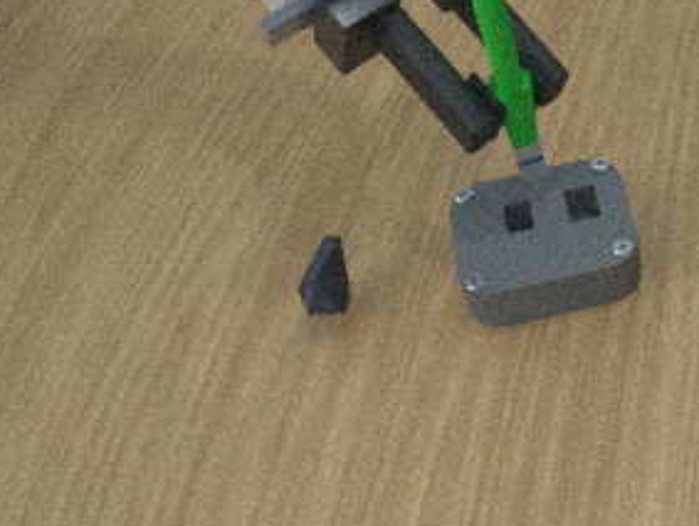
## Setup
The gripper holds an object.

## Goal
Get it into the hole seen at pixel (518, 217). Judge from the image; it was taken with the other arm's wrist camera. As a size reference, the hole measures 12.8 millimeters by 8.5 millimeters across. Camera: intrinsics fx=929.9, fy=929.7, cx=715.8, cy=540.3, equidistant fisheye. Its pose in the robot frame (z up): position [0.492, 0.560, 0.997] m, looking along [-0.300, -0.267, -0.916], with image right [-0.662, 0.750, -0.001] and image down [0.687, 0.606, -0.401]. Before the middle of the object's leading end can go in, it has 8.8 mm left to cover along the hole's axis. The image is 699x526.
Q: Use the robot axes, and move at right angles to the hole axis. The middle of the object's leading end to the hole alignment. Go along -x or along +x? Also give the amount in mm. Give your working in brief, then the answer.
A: Move right ≈ -7.6 mm, along [-0.84, 0.54, 0.00]
Move farther from the camera ≈ -11.0 mm, along [-0.54, -0.84, 0.00]
x: -7.6 × -0.84 + -11.0 × -0.54 = 12.3 mm
Answer: +x, 12.3 mm
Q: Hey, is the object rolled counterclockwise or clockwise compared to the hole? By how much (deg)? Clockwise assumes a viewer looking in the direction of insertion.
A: Counterclockwise, 4 deg
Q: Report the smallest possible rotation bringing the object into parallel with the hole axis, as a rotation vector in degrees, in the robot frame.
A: [-3, -1, 0]
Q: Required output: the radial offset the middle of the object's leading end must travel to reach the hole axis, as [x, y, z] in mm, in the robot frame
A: [12.3, 5.2, 0.0]
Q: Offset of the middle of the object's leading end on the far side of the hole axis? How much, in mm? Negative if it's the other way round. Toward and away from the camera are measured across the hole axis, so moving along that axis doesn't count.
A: +11.0
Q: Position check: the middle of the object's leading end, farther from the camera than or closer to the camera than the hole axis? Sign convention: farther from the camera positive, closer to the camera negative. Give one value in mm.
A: +11.0
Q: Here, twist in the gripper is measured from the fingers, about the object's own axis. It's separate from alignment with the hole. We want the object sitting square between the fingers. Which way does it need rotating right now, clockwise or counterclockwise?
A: It needs rotating counterclockwise, by 29°.
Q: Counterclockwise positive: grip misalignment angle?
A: -29°
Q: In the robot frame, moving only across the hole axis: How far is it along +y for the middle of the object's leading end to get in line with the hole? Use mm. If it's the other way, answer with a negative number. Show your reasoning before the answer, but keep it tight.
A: Move right ≈ -7.6 mm, along [-0.84, 0.54, 0.00]
Move farther from the camera ≈ -11.0 mm, along [-0.54, -0.84, 0.00]
y: -7.6 × 0.54 + -11.0 × -0.84 = 5.1 mm
Answer: +5.1
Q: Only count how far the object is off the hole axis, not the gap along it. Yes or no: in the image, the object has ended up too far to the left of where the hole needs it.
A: No
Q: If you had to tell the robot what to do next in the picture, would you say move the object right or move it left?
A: I'd say move it left.
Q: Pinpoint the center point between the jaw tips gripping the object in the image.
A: (519, 113)
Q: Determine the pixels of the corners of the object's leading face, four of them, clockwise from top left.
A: (516, 160), (540, 153), (548, 176), (523, 183)
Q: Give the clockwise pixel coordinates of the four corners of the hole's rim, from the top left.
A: (502, 206), (529, 200), (534, 228), (507, 234)
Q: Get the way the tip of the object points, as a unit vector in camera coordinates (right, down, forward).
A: [0.05, 0.42, 0.91]
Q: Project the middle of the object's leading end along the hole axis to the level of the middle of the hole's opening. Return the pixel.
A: (536, 188)
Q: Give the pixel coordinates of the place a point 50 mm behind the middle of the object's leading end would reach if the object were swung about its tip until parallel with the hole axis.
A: (505, 41)
